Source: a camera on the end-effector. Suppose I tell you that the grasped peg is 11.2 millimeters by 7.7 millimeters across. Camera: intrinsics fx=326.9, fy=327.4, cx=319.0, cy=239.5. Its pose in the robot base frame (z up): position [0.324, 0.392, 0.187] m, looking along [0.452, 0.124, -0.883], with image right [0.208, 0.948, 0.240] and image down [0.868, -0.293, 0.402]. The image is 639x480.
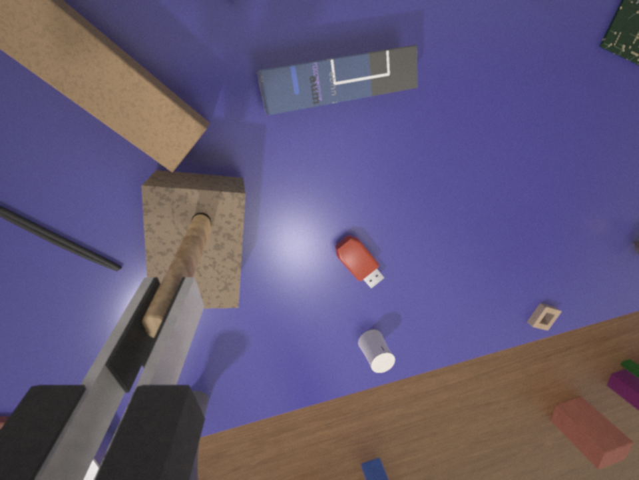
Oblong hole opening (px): [201, 224]

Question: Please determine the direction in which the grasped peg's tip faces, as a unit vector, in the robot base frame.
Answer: [-0.14, 0.22, -0.97]
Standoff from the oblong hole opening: 2 mm

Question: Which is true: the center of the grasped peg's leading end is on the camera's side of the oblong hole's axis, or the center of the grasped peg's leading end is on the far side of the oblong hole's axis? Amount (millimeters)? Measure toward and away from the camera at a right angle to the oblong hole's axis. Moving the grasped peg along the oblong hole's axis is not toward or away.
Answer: 1 mm to the camera's side

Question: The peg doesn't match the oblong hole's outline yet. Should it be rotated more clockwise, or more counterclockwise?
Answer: It should be rotated more clockwise.

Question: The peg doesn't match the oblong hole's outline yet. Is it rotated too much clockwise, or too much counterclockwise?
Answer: It's rotated too much counterclockwise.
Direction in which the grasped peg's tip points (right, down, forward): [-0.06, -0.57, 0.82]
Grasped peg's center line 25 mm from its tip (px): [187, 257]

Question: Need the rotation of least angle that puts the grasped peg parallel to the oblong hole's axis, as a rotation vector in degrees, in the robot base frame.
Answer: [-13, -8, 0]
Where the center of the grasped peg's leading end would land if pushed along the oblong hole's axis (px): [202, 222]

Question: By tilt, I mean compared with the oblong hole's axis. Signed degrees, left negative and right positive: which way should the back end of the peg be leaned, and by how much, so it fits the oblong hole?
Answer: +6°

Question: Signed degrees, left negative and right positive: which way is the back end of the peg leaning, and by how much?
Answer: -6°

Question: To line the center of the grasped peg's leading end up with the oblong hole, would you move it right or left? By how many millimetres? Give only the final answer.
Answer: 1 mm left

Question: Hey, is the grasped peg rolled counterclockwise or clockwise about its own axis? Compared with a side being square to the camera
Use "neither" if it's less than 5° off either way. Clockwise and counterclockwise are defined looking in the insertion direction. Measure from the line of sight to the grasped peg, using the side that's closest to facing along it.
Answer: Counterclockwise
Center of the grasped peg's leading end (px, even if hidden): [202, 224]

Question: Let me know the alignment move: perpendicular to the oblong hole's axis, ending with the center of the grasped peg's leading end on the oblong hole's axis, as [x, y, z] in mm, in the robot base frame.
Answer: [0.6, -1.0, 0.0]

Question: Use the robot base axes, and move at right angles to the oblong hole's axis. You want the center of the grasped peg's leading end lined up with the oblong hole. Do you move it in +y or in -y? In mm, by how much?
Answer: 1 mm -y
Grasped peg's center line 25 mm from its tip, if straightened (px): [197, 246]

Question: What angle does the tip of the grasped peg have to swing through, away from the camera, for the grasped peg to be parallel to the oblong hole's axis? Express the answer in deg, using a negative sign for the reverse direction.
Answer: 14

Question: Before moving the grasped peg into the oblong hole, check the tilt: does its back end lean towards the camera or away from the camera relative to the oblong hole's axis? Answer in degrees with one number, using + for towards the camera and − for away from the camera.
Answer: -14
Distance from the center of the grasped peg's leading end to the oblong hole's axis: 1 mm
